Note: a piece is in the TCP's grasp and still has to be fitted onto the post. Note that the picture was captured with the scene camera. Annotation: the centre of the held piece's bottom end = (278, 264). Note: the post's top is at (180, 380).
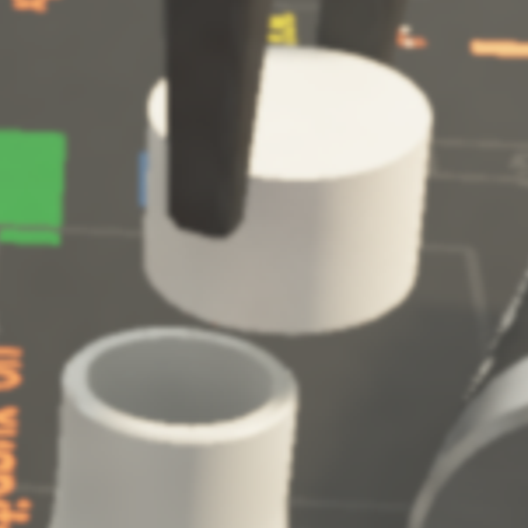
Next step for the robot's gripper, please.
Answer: Swing the piece's top 4° further from the camera, pivoting on its bottom. Move the piece 12.1 mm to the left and 10.9 mm nearer to the camera. Then slide it straight on.
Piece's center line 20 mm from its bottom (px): (287, 133)
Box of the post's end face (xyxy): [68, 329, 291, 435]
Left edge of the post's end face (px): (68, 372)
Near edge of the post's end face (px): (173, 434)
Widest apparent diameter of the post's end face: 224 px
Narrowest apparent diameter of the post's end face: 106 px
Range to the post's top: 44.9 cm
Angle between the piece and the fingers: 6°
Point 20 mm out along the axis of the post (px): (190, 248)
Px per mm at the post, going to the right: 7.3
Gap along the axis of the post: 13.3 mm
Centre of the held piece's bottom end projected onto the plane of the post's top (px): (270, 351)
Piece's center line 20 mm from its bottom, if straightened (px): (292, 129)
